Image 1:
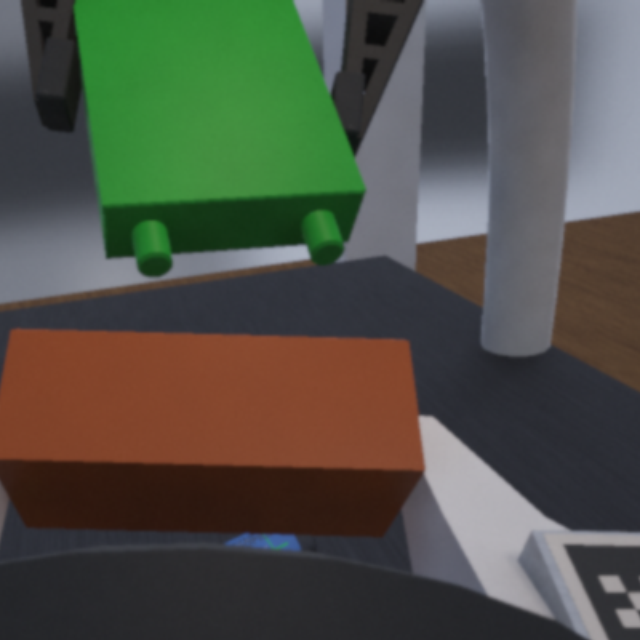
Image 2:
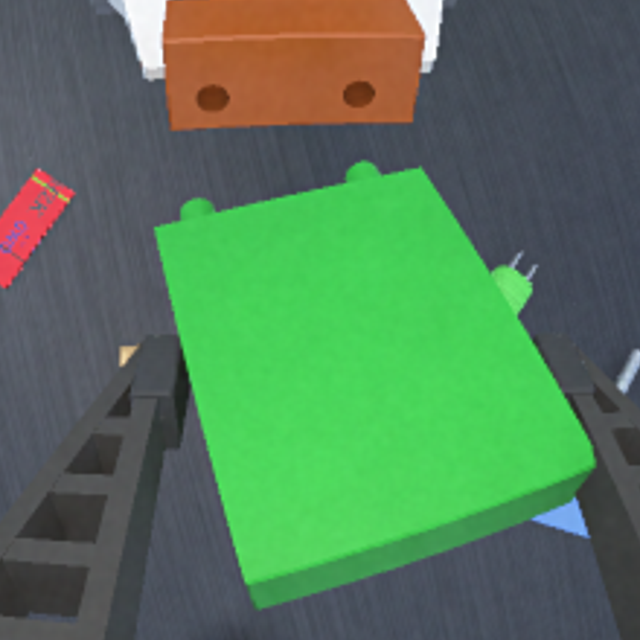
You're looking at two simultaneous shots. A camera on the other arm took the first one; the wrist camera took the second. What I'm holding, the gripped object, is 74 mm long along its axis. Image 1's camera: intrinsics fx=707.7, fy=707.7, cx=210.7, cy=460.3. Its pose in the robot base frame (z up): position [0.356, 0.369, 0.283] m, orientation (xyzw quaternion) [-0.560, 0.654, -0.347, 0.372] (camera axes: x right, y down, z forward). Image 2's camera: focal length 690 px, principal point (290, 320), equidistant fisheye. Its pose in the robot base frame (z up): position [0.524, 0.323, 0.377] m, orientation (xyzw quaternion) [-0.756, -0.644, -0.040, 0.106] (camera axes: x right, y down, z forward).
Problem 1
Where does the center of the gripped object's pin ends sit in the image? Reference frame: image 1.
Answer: (243, 261)
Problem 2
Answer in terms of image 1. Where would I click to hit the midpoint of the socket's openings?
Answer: (219, 390)
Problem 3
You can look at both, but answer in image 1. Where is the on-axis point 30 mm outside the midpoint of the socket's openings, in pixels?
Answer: (222, 253)
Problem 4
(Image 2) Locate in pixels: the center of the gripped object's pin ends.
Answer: (279, 190)
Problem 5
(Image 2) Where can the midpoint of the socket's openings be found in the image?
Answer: (286, 95)
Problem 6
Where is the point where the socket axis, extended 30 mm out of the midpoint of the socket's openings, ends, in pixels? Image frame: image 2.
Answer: (300, 178)
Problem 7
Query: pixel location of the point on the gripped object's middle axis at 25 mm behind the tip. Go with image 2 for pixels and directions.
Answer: (320, 282)
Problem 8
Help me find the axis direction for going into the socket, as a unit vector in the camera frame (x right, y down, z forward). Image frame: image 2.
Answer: [-0.10, -0.77, 0.63]
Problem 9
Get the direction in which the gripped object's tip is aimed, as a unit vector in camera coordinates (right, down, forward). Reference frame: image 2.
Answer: [-0.28, -0.75, 0.60]
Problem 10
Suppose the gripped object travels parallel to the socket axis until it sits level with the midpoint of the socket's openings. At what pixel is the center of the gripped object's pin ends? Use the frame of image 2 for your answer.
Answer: (268, 105)
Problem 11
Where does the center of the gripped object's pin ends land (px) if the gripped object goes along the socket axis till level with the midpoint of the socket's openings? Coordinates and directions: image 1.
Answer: (243, 399)
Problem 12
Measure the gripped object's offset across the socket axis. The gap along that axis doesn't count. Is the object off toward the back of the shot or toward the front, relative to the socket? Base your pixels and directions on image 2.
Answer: Toward the back
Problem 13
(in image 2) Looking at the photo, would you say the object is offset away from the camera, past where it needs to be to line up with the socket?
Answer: Yes
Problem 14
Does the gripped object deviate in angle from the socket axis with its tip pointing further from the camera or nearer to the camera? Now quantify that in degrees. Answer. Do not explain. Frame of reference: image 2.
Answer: 2° nearer
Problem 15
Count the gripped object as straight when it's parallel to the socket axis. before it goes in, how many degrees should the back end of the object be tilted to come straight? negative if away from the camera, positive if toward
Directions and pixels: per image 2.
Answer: +2°
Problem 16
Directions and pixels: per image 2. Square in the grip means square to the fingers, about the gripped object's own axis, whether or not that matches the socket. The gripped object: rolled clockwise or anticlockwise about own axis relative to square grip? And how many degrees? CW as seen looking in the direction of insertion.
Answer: 2° anticlockwise
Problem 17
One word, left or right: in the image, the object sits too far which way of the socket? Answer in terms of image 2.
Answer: left
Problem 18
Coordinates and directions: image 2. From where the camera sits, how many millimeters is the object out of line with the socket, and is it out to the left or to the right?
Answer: 4.3 mm, to the left
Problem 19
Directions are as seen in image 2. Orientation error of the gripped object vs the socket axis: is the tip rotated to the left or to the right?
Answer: left
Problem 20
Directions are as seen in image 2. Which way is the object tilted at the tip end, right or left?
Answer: Left
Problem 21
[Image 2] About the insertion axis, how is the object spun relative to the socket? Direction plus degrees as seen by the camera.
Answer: CCW 4°
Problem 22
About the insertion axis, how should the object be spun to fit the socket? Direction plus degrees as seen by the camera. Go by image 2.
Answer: CW 4°
